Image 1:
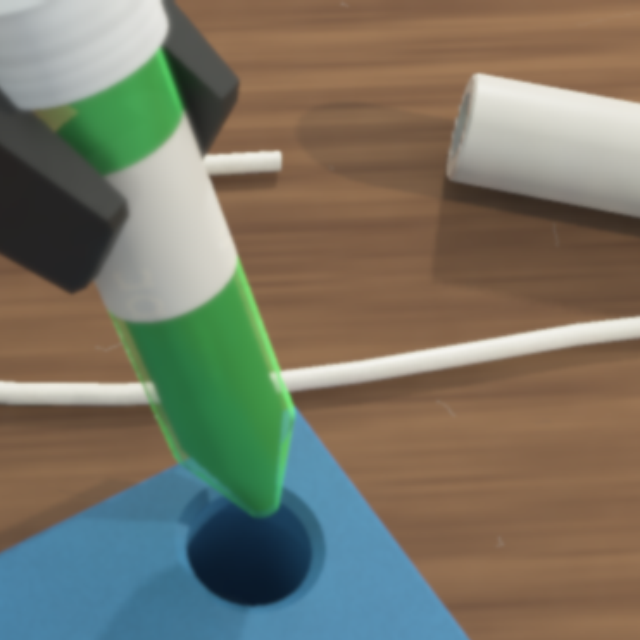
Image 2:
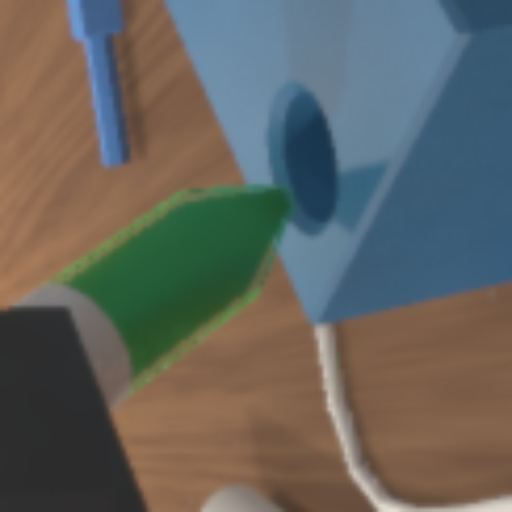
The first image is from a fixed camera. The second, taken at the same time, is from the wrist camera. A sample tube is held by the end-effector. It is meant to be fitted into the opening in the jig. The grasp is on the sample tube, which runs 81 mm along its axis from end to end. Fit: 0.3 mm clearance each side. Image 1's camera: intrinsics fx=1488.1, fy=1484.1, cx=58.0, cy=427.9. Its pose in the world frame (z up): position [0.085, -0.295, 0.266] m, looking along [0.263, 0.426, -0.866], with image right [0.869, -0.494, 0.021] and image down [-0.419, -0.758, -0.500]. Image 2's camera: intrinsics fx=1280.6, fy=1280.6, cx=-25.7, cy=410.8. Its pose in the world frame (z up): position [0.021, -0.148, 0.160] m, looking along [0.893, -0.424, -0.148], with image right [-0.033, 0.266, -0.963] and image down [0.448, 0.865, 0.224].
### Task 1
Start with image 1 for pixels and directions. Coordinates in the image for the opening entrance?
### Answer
(250, 543)

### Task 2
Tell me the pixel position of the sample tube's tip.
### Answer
(263, 506)

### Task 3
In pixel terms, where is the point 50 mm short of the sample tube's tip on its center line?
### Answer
(140, 205)

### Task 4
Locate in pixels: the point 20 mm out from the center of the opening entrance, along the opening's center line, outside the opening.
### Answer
(272, 472)

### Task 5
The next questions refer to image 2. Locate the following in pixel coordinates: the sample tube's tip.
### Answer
(282, 198)

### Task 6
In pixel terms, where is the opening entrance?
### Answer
(300, 160)

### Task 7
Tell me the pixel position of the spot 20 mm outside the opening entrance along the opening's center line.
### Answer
(155, 190)

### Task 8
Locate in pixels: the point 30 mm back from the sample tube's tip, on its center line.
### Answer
(132, 306)

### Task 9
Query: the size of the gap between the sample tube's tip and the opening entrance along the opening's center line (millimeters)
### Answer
2.8 mm

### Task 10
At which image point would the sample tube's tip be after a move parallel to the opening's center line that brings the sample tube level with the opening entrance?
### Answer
(301, 193)

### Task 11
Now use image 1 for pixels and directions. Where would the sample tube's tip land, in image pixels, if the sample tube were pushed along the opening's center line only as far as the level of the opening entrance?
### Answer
(260, 515)

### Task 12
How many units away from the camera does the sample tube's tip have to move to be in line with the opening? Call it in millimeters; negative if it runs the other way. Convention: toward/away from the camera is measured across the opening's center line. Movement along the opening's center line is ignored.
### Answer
-4.5

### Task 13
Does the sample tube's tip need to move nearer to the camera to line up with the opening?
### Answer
yes

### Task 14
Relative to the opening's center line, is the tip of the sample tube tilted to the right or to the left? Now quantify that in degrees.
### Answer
right, 27°

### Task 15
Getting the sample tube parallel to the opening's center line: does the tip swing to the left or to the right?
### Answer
left

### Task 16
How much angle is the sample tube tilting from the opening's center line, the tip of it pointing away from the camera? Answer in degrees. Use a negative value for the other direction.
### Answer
-11

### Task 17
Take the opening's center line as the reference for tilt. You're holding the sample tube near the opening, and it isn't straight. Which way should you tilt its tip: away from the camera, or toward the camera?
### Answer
away

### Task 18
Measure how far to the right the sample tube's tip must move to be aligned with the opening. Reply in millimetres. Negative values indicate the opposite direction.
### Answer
-0.2
